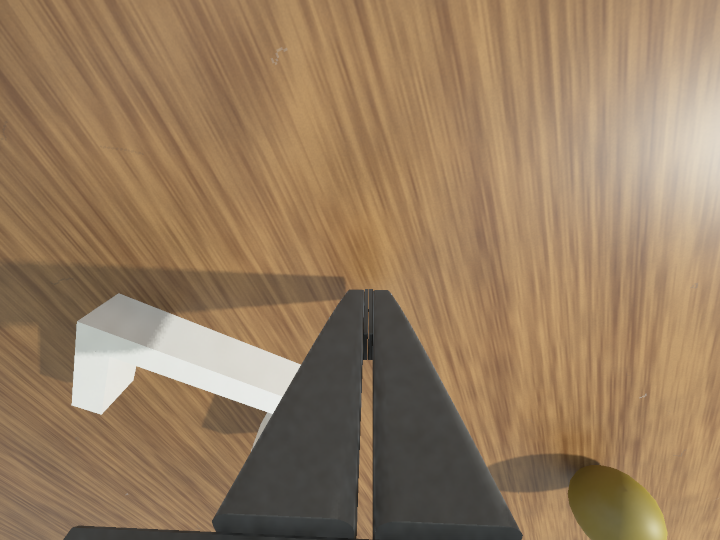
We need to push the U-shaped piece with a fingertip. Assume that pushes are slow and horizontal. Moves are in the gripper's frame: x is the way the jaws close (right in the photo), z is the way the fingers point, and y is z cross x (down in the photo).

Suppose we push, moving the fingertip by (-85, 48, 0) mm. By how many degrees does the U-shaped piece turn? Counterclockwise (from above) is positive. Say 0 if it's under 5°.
0
